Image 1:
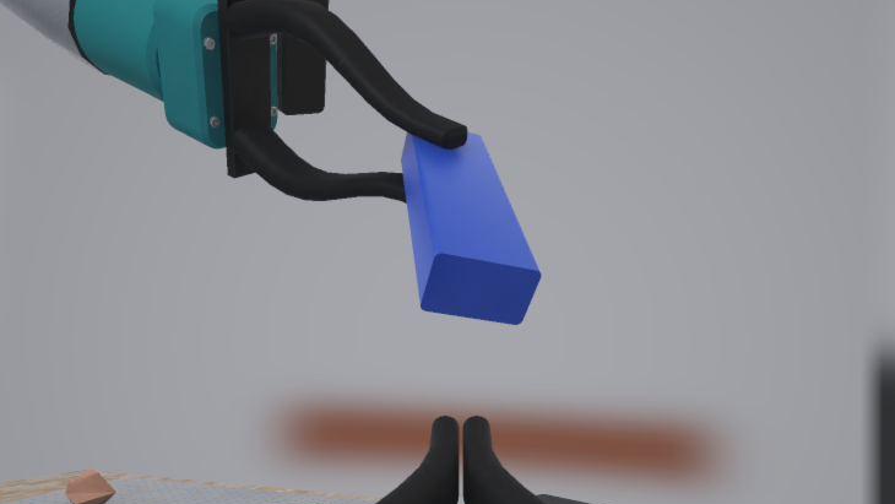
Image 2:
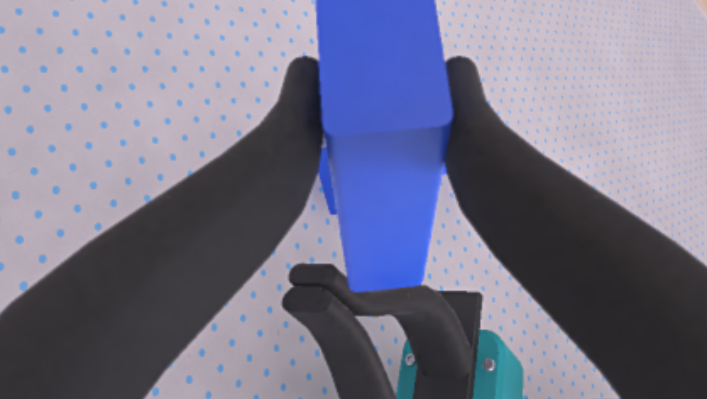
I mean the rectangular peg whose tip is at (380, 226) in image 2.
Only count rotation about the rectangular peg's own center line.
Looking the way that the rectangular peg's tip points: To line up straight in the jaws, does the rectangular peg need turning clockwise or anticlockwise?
clockwise
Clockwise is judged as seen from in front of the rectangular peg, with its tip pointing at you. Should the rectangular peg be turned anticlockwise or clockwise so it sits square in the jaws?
anticlockwise
